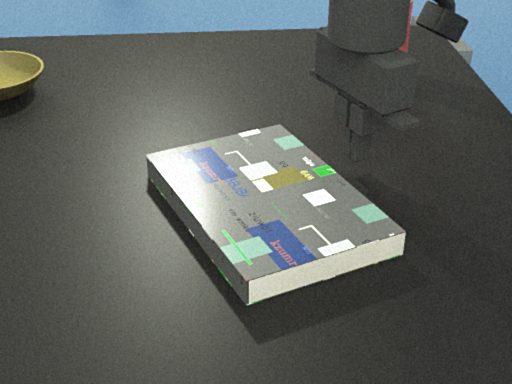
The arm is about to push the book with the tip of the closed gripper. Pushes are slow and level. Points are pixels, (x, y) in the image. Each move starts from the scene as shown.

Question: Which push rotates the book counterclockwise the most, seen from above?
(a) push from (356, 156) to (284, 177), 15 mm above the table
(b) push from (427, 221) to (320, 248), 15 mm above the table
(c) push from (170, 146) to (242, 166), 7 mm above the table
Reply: (a)
